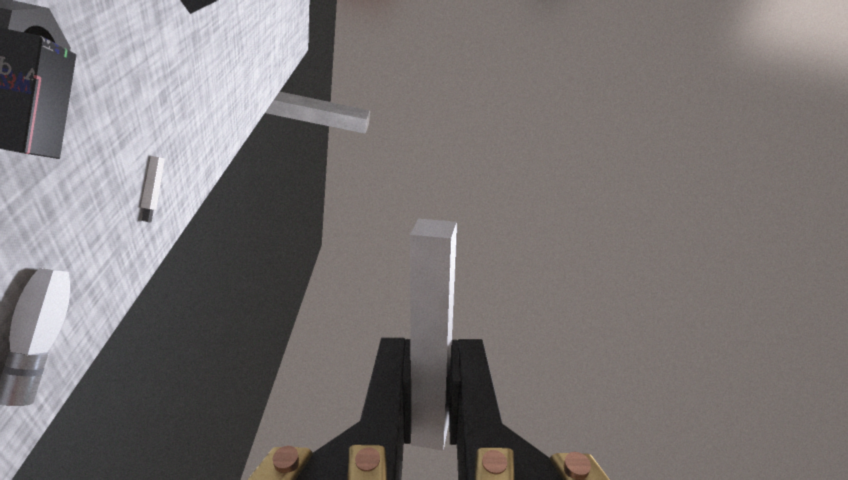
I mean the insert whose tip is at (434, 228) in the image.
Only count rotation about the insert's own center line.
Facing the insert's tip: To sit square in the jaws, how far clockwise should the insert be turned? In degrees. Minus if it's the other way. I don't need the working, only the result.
-10
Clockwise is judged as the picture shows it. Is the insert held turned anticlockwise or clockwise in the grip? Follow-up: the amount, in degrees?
clockwise, 10 degrees
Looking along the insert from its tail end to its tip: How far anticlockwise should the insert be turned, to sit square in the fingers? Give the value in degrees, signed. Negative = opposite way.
-10
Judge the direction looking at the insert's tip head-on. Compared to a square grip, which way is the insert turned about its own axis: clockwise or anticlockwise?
clockwise
